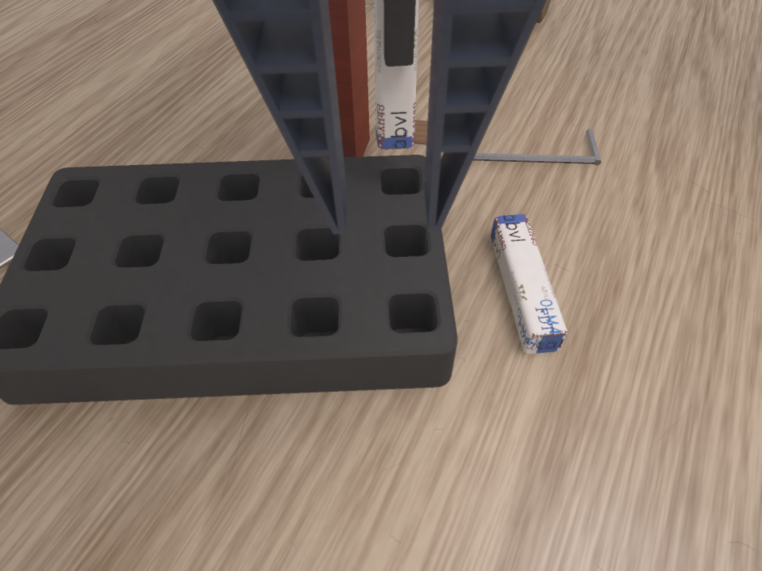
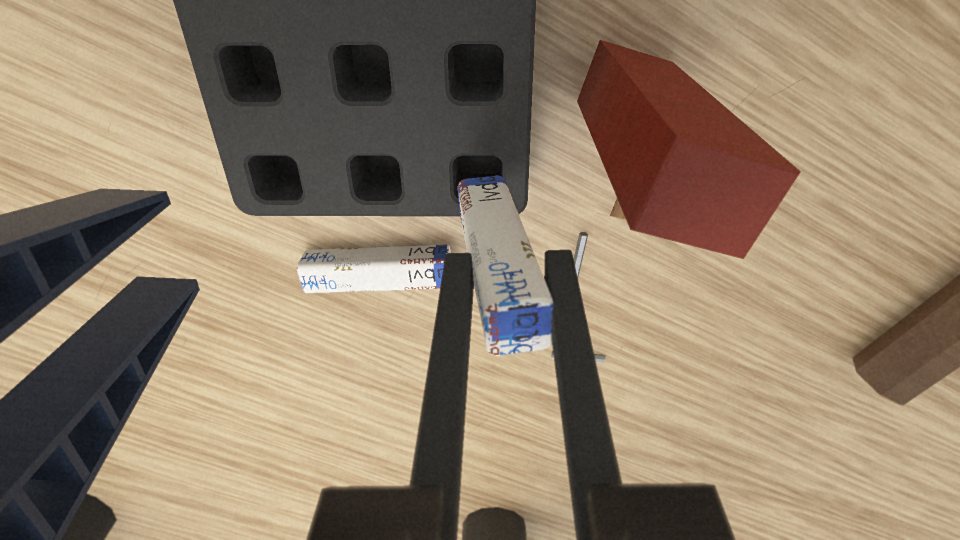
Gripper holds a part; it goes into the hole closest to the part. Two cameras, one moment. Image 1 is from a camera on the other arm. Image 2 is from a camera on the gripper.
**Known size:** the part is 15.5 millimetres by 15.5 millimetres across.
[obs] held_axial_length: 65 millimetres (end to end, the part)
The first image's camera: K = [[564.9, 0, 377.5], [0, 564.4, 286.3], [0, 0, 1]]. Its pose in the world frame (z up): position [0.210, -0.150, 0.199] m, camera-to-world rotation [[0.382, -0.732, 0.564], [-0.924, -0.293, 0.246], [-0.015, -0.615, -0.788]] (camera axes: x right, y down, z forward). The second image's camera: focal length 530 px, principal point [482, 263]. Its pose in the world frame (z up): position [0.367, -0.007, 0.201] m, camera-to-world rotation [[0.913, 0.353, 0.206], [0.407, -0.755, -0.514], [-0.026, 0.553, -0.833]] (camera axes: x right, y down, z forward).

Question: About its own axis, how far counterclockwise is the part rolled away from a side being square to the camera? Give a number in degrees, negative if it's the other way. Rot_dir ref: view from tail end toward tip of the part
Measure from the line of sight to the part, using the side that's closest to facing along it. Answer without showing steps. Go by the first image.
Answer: 6

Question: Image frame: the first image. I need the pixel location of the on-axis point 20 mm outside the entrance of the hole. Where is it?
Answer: [401, 143]

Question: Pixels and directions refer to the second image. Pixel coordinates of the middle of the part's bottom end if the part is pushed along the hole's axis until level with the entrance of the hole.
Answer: [483, 173]

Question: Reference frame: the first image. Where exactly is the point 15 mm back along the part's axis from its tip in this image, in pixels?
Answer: [394, 107]

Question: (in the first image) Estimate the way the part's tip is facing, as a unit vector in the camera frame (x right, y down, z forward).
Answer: [0.02, 0.73, 0.68]

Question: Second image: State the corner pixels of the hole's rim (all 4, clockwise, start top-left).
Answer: [451, 156], [502, 156], [502, 202], [453, 202]

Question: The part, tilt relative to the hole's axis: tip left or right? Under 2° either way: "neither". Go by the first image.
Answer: neither

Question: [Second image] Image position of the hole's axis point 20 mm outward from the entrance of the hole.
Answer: [475, 206]

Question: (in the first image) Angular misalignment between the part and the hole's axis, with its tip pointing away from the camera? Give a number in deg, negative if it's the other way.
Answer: -9

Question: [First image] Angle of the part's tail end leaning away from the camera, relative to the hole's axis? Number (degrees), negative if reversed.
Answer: 9

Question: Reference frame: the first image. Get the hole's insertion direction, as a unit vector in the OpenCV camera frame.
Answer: [0.02, 0.62, 0.79]

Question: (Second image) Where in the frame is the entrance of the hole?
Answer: [477, 180]

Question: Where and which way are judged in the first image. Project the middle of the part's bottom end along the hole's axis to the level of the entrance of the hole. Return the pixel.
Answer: [394, 176]

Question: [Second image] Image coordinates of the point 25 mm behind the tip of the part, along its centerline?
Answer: [493, 237]

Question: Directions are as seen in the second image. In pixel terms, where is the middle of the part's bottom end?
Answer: [482, 198]

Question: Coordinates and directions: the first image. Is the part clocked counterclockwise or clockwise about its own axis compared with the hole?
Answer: Counterclockwise

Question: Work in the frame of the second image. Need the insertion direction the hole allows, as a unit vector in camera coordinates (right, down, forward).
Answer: [0.03, -0.55, 0.83]

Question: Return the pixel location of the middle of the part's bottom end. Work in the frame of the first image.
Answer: [394, 141]

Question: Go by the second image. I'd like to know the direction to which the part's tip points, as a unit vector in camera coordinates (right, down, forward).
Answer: [-0.13, -0.55, 0.82]

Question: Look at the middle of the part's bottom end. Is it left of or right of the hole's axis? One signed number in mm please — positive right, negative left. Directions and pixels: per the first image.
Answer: -3

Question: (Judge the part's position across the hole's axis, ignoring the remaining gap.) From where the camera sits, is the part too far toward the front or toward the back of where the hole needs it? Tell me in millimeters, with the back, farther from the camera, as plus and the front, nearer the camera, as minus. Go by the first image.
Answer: +2 mm

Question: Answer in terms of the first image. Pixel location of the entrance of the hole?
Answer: [400, 179]
